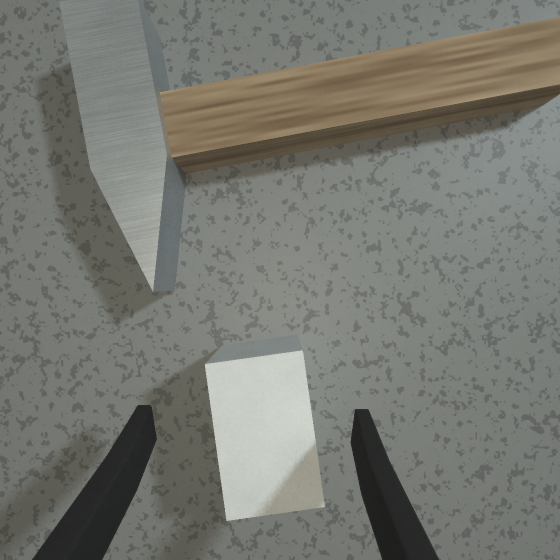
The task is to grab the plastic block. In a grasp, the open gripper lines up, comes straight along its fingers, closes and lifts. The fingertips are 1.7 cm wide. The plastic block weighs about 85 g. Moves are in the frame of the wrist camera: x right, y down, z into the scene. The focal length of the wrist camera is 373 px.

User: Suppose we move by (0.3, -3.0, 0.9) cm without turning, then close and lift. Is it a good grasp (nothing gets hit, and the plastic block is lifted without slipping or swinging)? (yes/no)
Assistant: yes

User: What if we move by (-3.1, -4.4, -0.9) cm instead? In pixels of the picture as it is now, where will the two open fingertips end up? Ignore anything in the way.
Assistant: (55, 305) and (267, 309)

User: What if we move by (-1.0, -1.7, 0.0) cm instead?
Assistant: (128, 377) and (326, 381)

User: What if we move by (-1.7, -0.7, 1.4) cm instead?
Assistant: (124, 392) and (304, 395)

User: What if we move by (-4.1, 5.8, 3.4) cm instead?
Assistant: (92, 520) and (250, 523)

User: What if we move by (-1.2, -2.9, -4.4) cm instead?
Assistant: (47, 377) and (337, 382)

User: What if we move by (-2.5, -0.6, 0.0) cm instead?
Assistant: (87, 407) and (285, 411)
